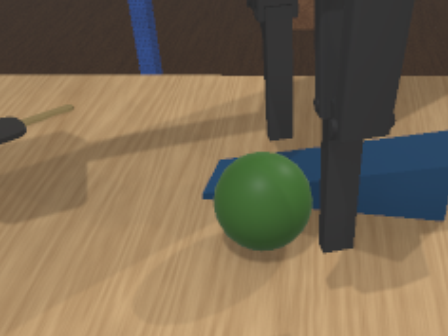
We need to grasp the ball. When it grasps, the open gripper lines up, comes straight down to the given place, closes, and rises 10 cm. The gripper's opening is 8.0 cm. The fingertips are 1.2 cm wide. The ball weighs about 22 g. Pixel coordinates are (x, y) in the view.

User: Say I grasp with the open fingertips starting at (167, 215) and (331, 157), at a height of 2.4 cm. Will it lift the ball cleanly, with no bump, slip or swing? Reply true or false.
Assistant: true
